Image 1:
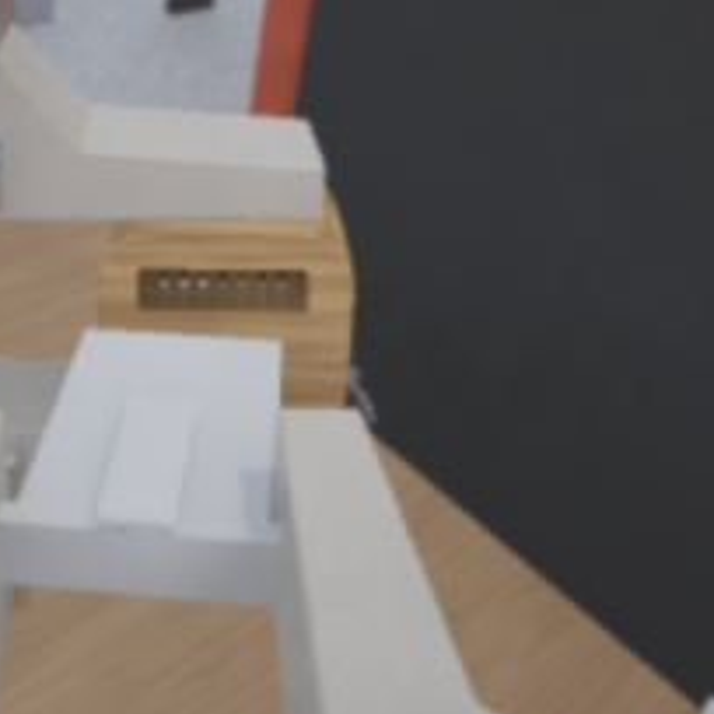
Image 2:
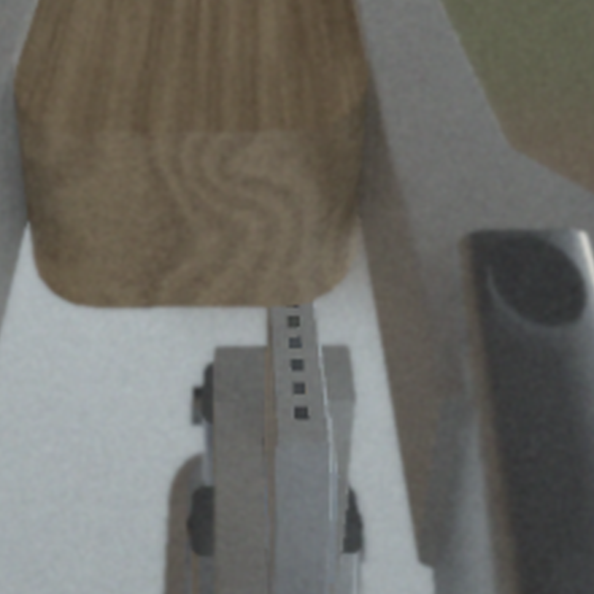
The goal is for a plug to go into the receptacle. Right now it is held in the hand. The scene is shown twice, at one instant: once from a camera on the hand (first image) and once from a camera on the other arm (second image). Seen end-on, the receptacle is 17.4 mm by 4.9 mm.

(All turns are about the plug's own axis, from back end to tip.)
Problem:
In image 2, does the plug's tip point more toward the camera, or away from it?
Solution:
toward
